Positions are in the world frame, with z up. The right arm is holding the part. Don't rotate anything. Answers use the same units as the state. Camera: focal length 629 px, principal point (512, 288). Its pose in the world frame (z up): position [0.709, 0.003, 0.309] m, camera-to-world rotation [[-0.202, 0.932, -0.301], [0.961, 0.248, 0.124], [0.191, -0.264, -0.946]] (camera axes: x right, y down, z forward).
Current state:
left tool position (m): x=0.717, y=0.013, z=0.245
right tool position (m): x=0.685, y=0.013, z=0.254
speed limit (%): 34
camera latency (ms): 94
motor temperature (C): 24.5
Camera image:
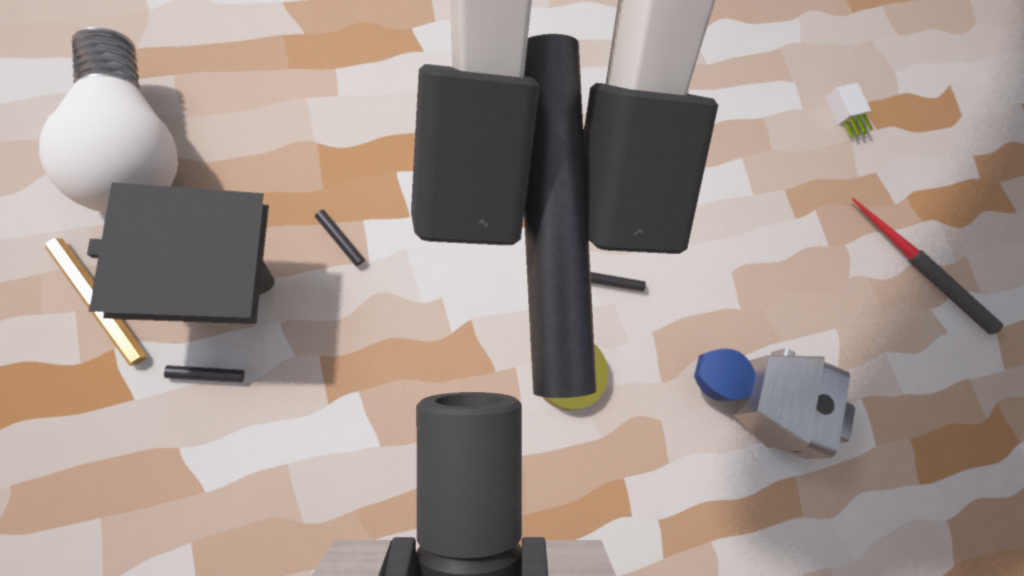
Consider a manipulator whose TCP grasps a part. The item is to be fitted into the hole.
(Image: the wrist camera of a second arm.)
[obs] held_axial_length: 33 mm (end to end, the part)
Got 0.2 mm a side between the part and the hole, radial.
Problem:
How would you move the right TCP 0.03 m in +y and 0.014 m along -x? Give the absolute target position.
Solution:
x=0.671, y=0.043, z=0.254

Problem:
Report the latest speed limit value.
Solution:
34%
